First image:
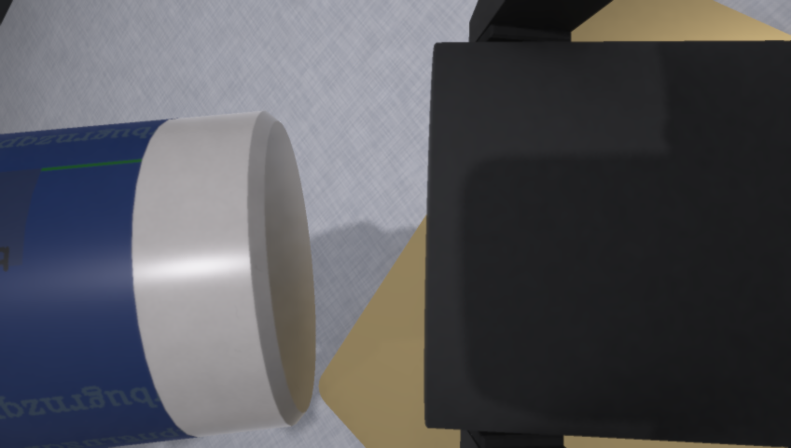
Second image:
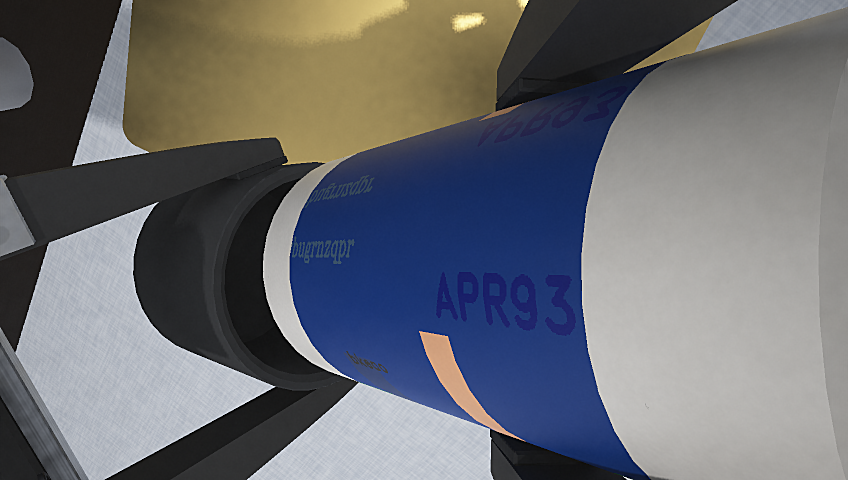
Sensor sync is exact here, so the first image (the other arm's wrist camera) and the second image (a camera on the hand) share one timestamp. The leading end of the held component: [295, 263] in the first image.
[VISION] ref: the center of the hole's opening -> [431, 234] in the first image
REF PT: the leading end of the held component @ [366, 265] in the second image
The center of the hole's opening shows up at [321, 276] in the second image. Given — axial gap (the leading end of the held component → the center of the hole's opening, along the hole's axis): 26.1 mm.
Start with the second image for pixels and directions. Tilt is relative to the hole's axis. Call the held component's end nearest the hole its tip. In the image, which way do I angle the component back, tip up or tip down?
Tip up
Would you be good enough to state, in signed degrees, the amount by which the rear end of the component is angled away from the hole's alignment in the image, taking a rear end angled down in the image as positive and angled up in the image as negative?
-2°
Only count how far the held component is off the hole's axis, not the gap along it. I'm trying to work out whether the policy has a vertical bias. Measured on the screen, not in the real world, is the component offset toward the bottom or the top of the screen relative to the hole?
Top
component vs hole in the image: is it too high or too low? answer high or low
high
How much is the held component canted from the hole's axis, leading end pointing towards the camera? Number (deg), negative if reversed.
-10
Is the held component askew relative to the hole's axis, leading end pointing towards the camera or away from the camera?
Away
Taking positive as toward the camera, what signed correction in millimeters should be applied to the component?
-4.6 mm
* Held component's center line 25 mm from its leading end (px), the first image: [165, 277]
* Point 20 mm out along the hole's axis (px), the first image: [328, 231]
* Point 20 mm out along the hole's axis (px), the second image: [362, 282]
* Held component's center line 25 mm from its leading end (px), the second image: [418, 266]
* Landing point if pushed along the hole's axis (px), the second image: [311, 259]
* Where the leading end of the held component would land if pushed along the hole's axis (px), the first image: [430, 267]
